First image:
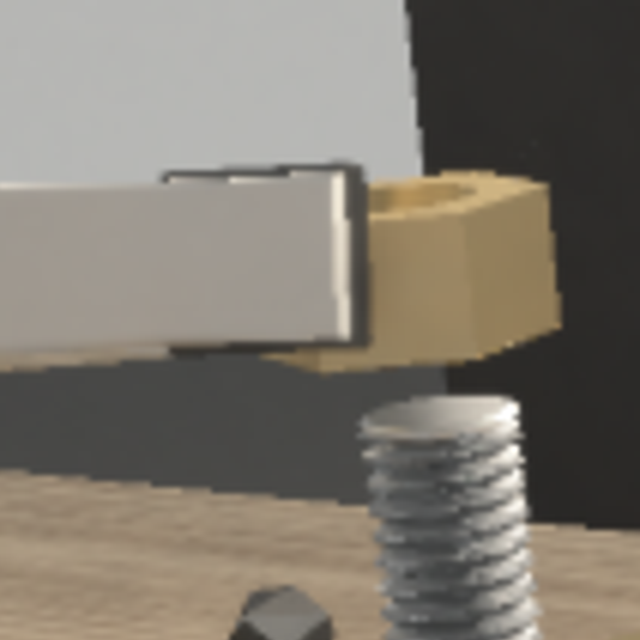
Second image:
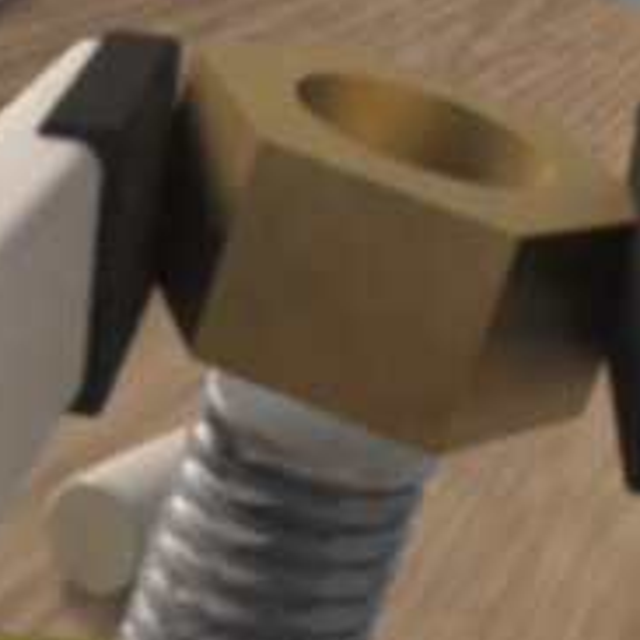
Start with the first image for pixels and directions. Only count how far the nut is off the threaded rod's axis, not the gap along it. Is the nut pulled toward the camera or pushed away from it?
pushed
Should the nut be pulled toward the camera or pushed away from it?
pulled
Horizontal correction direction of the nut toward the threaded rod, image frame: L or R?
R
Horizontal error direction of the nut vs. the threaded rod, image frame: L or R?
L
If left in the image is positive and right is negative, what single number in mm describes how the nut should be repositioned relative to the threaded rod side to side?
-3 mm
